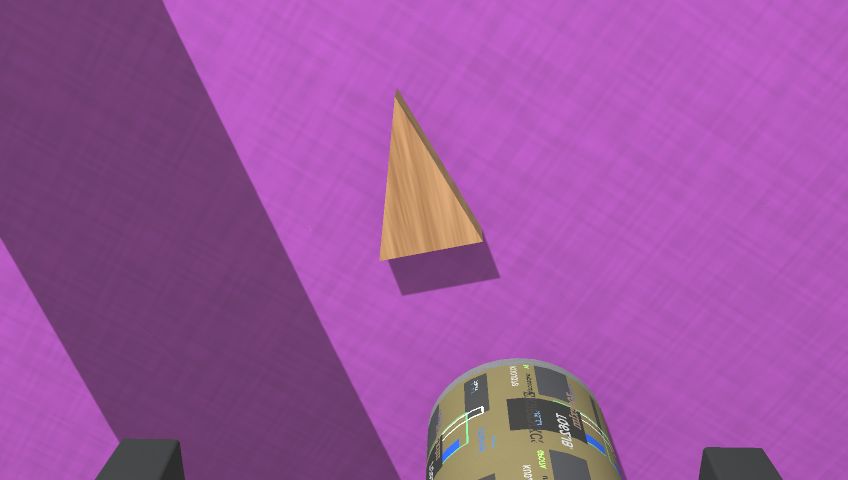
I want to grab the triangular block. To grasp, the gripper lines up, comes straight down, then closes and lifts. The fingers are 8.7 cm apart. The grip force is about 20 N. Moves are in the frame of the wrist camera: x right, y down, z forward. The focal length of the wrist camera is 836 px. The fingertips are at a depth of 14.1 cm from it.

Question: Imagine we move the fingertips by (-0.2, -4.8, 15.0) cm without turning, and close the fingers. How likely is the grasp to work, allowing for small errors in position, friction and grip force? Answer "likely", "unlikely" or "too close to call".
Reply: unlikely

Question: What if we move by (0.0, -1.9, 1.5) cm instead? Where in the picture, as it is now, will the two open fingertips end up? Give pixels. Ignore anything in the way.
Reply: (205, 339) and (673, 344)

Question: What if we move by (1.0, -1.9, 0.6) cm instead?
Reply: (249, 345) and (746, 351)
